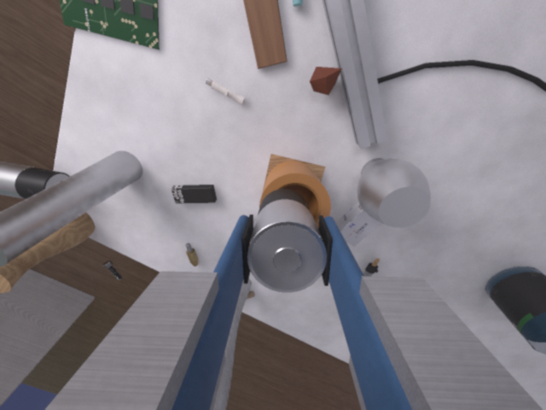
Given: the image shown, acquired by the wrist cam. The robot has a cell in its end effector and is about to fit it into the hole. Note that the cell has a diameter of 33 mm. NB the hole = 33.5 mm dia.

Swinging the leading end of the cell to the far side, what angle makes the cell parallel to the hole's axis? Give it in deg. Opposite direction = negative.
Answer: -2

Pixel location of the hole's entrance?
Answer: x=294, y=208

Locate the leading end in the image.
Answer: x=283, y=212

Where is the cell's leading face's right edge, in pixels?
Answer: x=308, y=210

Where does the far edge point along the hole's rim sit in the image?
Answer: x=296, y=230

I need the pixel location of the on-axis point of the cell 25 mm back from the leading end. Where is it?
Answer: x=284, y=226

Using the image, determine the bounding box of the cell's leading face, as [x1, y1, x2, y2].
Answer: [259, 188, 308, 235]

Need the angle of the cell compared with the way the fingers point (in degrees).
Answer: 3

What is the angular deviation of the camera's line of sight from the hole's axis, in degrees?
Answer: 20

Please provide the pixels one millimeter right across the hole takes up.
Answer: 1.4

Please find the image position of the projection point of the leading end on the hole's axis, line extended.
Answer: x=295, y=212

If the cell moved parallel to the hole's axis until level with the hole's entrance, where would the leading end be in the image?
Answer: x=283, y=208

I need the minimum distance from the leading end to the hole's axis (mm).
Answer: 7.8
